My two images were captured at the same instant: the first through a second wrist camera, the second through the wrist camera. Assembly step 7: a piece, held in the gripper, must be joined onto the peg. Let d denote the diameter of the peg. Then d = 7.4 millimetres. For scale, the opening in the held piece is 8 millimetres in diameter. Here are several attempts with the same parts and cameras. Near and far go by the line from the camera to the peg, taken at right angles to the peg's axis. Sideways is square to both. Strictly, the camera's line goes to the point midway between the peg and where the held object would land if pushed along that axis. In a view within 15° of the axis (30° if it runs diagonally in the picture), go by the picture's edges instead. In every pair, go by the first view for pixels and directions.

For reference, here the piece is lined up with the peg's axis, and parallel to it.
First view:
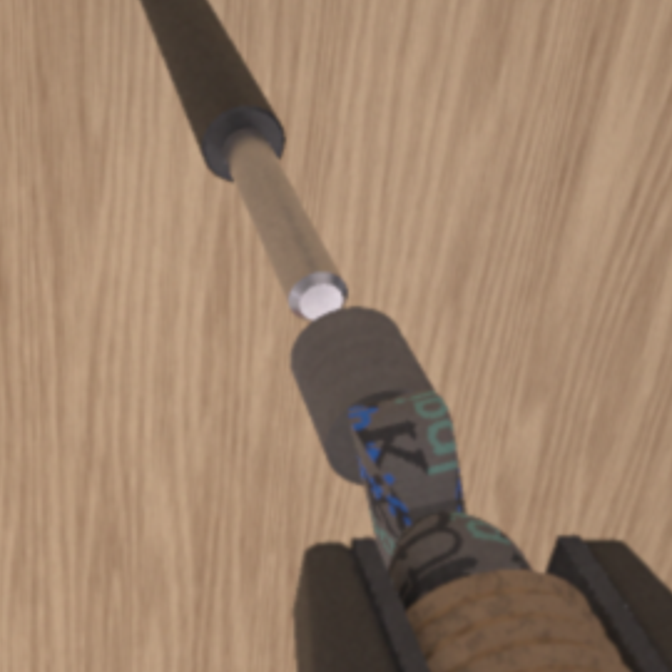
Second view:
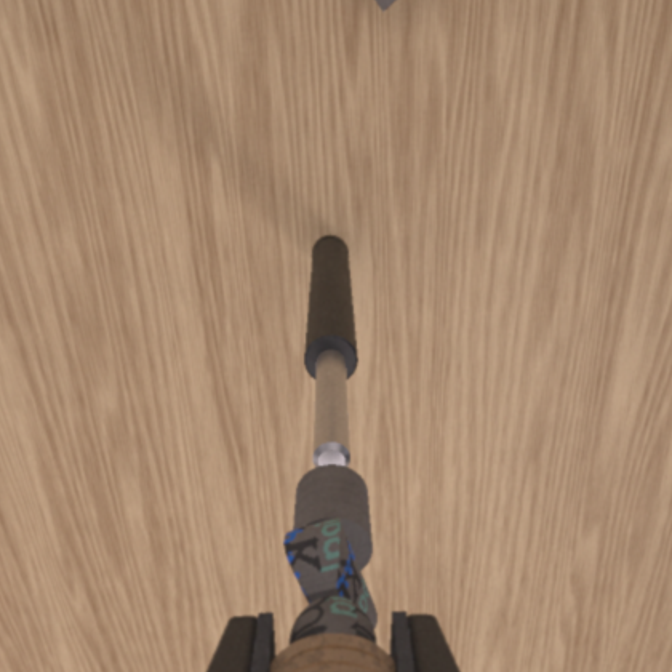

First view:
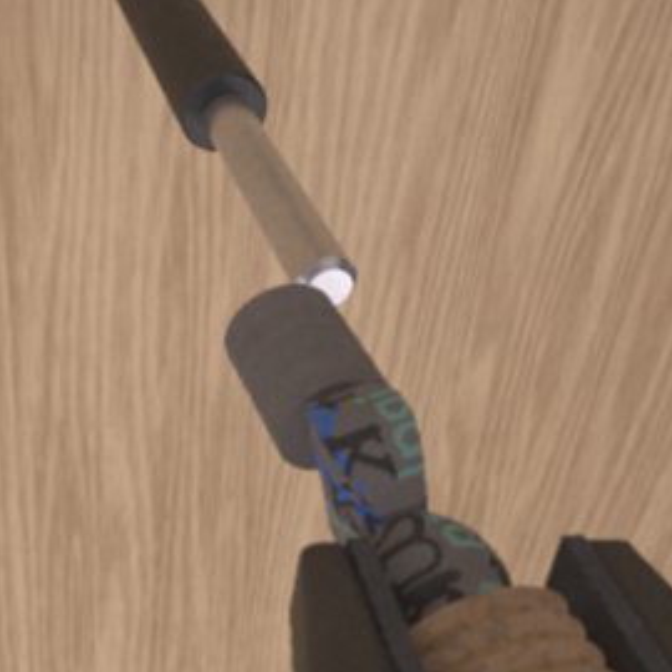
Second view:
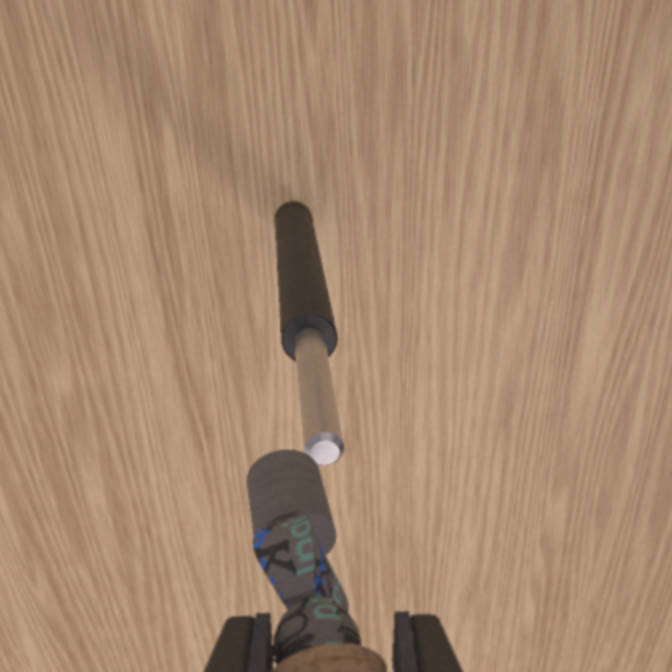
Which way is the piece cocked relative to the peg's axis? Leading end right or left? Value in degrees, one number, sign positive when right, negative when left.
-3

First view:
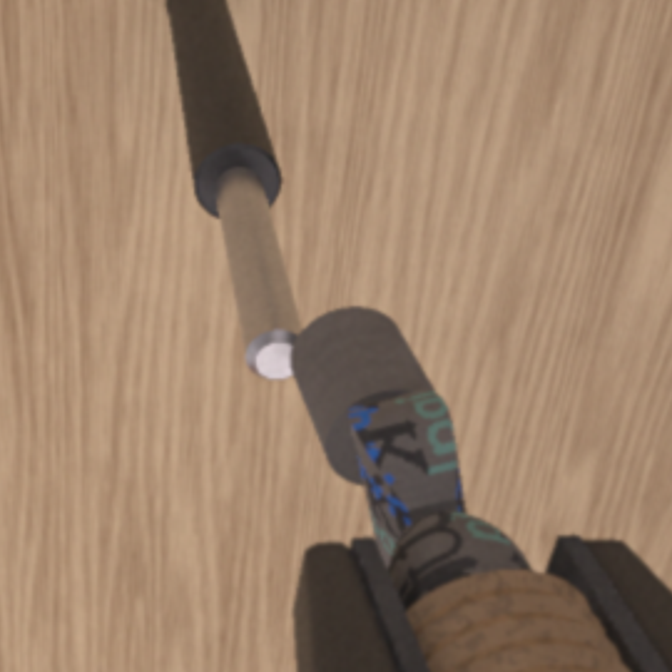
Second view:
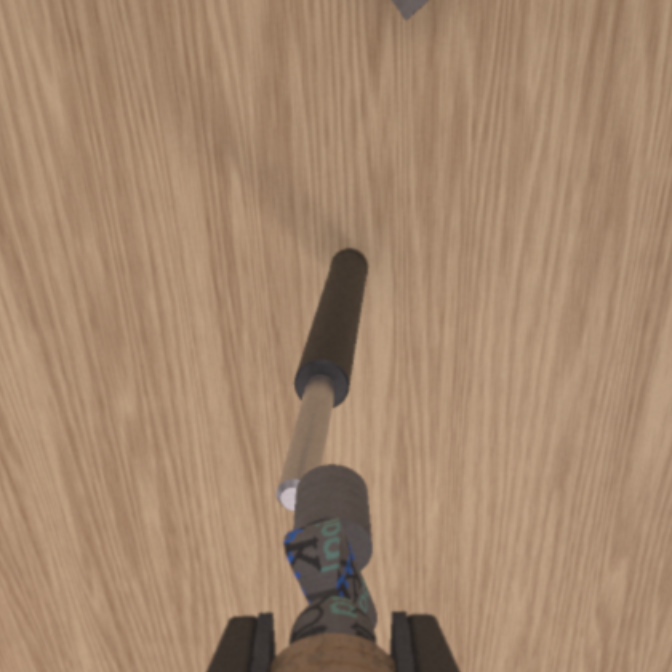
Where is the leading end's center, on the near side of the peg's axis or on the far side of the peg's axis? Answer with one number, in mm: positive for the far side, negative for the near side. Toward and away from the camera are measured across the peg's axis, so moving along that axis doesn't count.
-0.4
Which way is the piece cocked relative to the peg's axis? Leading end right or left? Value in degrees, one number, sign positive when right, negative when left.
-5

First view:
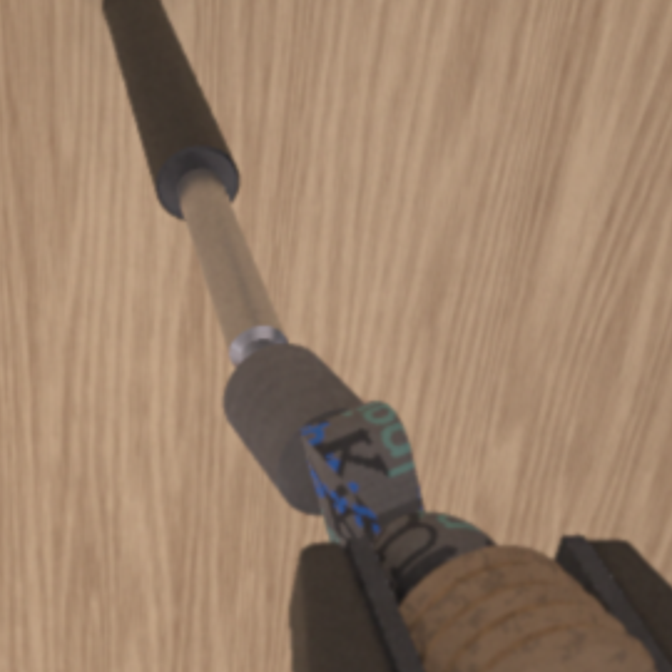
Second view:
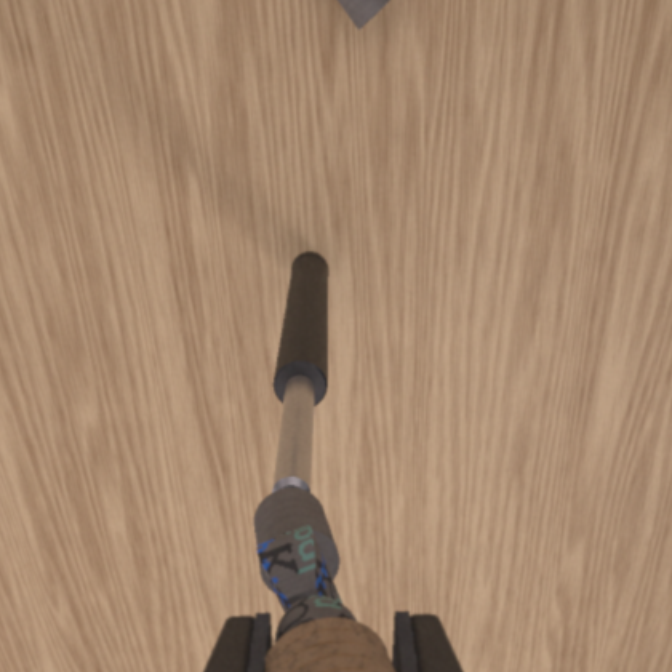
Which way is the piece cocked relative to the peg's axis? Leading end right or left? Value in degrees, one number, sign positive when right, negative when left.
-12

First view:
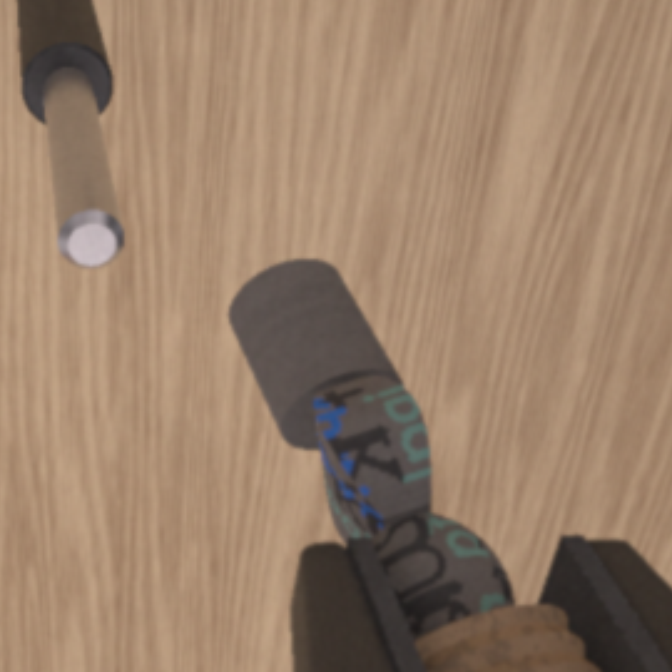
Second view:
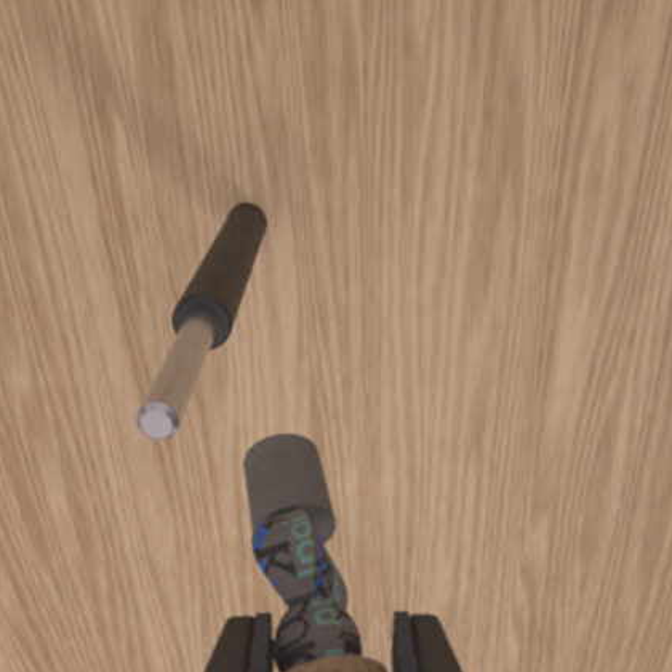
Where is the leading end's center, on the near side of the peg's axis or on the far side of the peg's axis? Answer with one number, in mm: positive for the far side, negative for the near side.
+11.9
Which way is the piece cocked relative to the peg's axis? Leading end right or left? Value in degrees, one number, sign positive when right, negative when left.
-5
